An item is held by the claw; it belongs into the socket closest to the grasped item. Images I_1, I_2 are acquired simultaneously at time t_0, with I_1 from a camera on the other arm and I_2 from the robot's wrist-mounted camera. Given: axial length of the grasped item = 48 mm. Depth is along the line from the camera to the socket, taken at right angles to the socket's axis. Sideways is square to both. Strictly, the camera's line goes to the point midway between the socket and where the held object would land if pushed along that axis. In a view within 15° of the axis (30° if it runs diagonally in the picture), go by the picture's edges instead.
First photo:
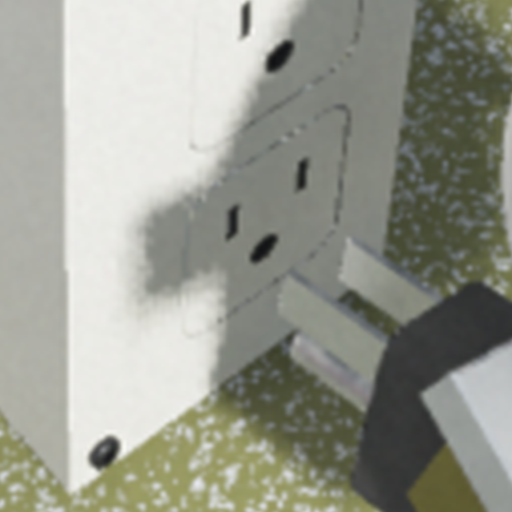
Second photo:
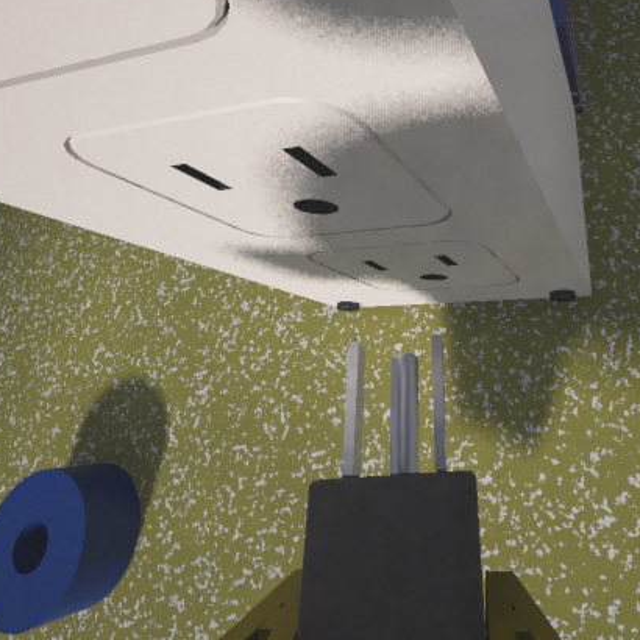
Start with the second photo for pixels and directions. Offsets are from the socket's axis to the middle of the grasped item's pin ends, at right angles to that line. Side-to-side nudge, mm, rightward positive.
2.9 mm
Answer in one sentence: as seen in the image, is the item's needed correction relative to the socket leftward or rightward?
Its needed correction is rightward.
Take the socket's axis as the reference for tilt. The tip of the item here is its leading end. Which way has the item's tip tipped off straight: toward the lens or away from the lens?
Away from the lens, by 8°.
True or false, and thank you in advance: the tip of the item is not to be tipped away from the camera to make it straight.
True
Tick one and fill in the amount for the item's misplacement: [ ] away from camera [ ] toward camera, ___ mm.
Away from camera, 2.8 mm
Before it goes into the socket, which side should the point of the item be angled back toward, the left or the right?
It should be angled back toward the right.
